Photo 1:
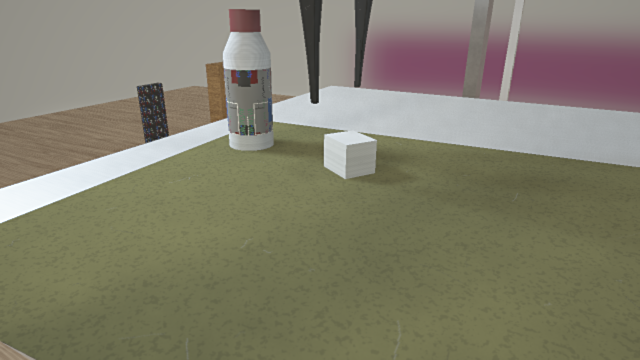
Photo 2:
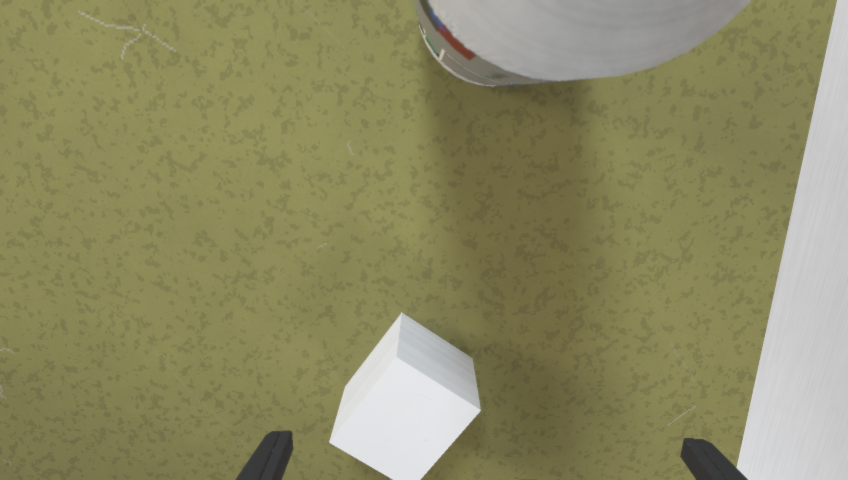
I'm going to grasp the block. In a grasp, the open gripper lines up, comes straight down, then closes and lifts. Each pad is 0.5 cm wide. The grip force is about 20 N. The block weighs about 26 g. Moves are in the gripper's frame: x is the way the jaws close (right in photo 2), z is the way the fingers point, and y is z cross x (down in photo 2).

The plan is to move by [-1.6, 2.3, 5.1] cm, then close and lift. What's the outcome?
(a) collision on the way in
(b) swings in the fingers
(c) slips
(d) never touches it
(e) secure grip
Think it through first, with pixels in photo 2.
Open fingertips: [289, 392] and [544, 397]
Their height above the table: 0.8 cm
Way in: clear.
The fingers overlap it by 2.0 cm from their tips.
Width at the pads: 3.6 cm
Once gripped, the pads press on it about 25° from head-on.
Weight: about 26 g
Center of mass: [406, 397], 0.4 cm horizontally from the middle of where it's gripped
The pads can hold that.
Answer: e
